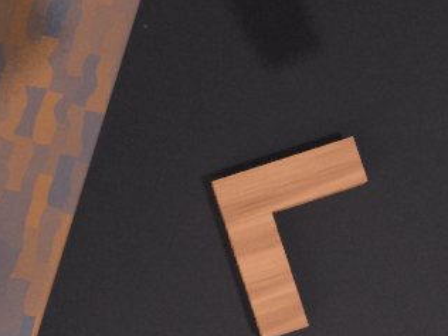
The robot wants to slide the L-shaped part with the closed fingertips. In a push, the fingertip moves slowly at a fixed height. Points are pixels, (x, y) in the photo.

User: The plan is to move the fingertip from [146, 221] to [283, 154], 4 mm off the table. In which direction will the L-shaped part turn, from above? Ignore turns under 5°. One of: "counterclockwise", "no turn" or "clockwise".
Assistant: clockwise
